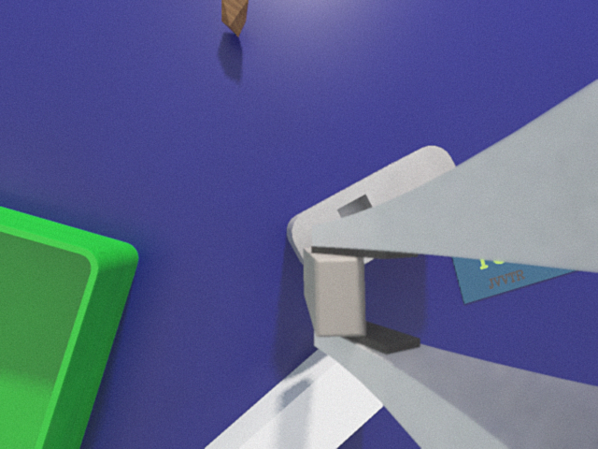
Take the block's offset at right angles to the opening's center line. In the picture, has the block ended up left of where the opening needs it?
Yes

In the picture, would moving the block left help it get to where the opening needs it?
No

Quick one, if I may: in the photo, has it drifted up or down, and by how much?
Down, 18 mm

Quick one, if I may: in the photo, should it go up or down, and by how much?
Up, 18 mm

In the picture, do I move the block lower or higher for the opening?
Move it higher in the picture.

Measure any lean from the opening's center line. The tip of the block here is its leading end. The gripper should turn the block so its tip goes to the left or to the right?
So the tip goes to the left.

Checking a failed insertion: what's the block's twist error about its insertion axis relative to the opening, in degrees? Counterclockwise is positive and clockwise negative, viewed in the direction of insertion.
-27.4°

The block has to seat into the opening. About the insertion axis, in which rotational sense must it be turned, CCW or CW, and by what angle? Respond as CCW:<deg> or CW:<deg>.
CCW:27.4
